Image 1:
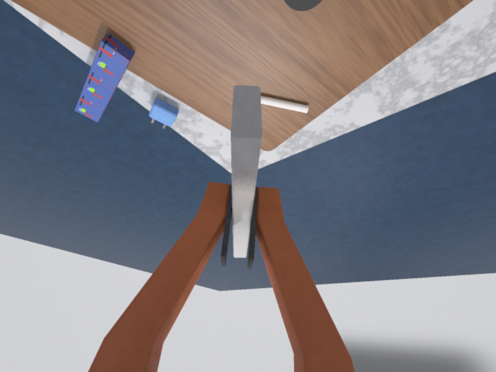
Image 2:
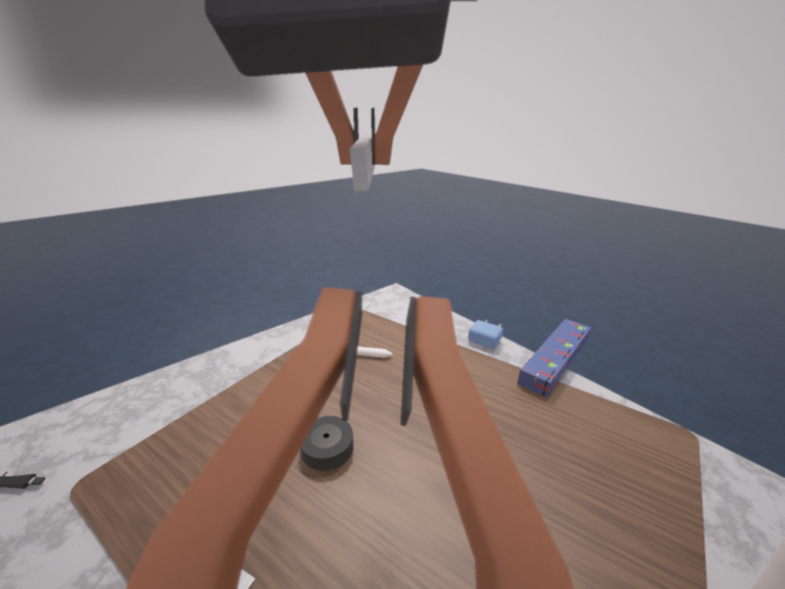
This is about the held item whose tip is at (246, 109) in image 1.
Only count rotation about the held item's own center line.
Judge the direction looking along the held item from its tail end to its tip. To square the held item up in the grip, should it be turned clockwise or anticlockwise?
anticlockwise
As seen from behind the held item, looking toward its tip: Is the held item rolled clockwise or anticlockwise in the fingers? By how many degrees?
clockwise, 4 degrees
